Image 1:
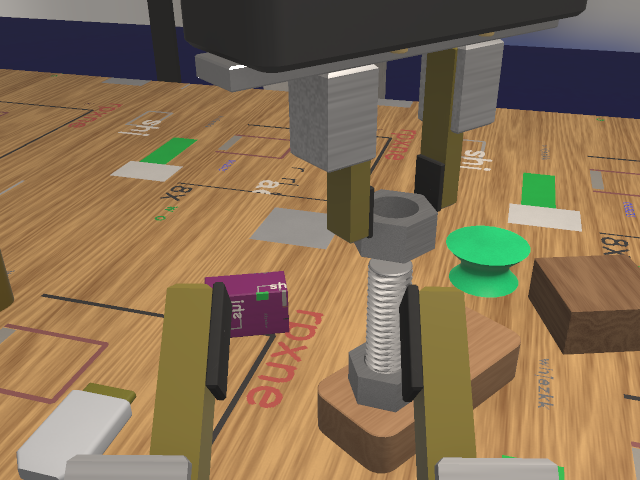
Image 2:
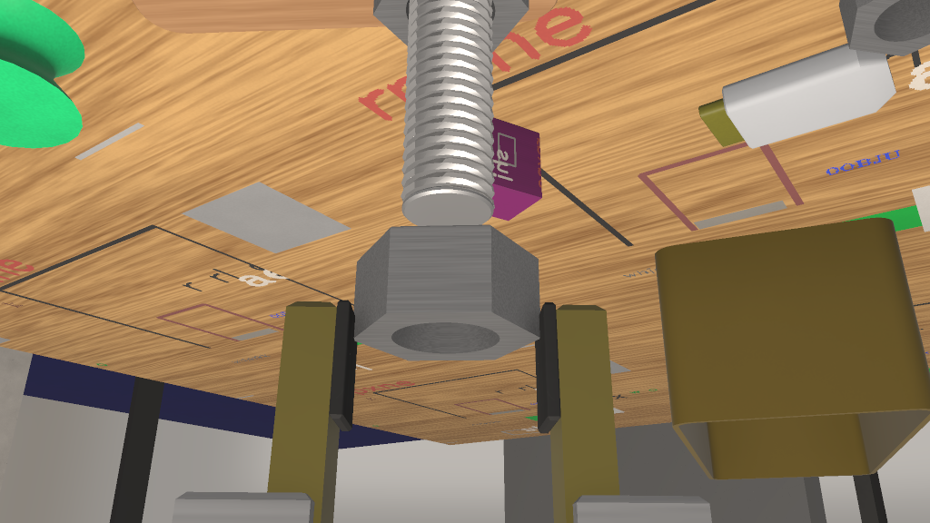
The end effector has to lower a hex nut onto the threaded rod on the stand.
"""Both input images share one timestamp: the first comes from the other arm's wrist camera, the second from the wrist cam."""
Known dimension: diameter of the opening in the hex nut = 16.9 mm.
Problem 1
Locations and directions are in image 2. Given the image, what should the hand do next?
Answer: It's lined up and straight, so guide it straight on.
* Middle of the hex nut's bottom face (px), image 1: (391, 242)
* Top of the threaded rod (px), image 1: (390, 263)
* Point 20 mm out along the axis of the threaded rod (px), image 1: (393, 211)
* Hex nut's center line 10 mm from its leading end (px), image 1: (393, 216)
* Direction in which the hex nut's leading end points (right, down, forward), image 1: [0.00, 0.87, 0.49]
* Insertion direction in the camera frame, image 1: [0.00, 0.87, 0.49]
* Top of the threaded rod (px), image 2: (447, 213)
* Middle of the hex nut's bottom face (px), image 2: (447, 258)
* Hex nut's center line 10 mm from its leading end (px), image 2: (446, 317)
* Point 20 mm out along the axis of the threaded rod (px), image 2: (446, 328)
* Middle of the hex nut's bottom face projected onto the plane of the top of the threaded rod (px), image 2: (447, 213)
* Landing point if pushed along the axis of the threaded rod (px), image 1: (390, 263)
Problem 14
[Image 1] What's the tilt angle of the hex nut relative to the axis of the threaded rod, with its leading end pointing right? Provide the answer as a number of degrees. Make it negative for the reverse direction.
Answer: 0
